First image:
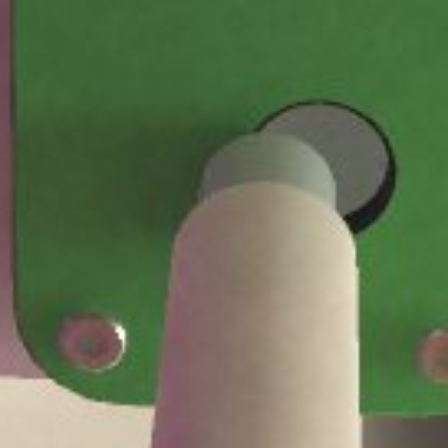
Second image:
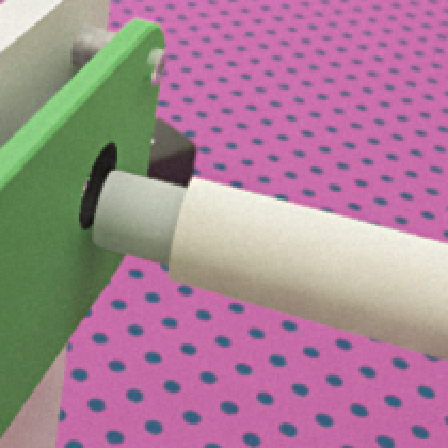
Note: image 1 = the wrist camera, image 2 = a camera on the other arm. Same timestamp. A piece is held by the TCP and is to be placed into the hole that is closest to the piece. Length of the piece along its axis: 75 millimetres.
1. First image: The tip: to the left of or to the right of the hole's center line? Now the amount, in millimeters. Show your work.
Tip at (267, 188), hole at (318, 172)
Gap along the axis ≈ 0.6 mm
Pushed straight in, it lands at (267, 184)
Its miss has a component of 49.8 px to the left
Scale that way ≈ 15.48 px/mm
Offset = 49.8 / 15.48 = 3.2 mm
Final answer: Left, 3.2 mm

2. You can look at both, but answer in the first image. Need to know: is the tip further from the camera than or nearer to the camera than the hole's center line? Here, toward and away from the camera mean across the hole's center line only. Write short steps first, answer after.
The first image: tip at (267, 188), hole at (318, 172)
The second image: tip at (104, 206), hole at (98, 185)
Let g be the gap along the axis, d the offset away from the first image's camera, and s the offset to the right in the first image
s ≈ -3.2 mm
In the first image it looks 1.1 mm out along the axis: 0.4 g + 0.92 d + 0.03 s = 1.1
In the second image it looks 1.3 mm out along the axis: 0.96 g + 0.22 d - 0.16 s = 1.3
Solving: g = 0.6 mm, d = 1.0 mm
Final answer: Further

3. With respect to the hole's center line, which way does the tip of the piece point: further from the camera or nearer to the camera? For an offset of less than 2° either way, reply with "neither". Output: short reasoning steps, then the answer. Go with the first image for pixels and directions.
Tip at (267, 188)
20 mm back along its center line: (259, 365)
If it were straight, that would be at (257, 332)
The difference has a component of 33.7 px further from the camera
At about 15.72 px/mm, that's 33.7 / 15.72 = 2.1 mm
Its back end leans asin(2.1 / 20) = 6° that way, so its tip points nearer to the camera
Final answer: Nearer
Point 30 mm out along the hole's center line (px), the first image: (313, 401)
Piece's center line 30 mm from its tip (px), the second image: (381, 283)
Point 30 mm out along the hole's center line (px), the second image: (375, 282)
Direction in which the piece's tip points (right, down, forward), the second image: [-0.93, -0.22, 0.29]
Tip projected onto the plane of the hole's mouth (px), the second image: (99, 205)

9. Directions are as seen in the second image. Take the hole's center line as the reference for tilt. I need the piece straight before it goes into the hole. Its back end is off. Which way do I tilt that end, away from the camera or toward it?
Toward the camera.

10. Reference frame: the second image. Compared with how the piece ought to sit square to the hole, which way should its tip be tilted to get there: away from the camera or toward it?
Away from the camera
